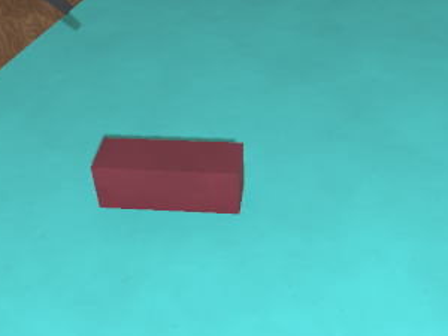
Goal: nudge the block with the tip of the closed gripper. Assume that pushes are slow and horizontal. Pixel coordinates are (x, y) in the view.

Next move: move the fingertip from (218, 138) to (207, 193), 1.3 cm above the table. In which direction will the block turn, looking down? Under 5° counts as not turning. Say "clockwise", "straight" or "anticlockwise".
clockwise
